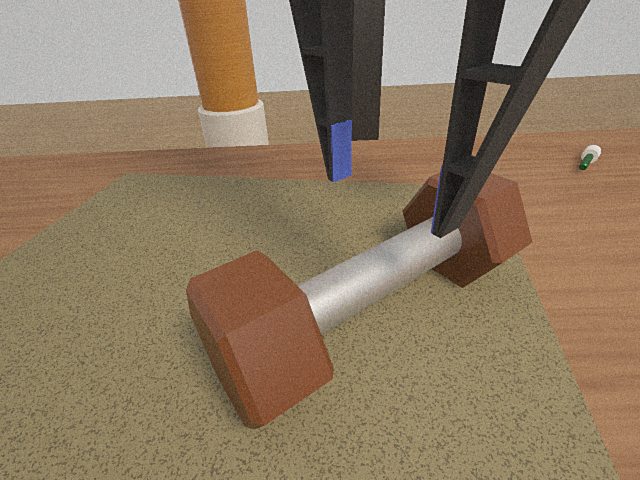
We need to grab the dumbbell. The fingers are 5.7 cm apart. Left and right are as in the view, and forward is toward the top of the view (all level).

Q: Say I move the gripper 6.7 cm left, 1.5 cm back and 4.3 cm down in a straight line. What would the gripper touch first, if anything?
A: The dumbbell
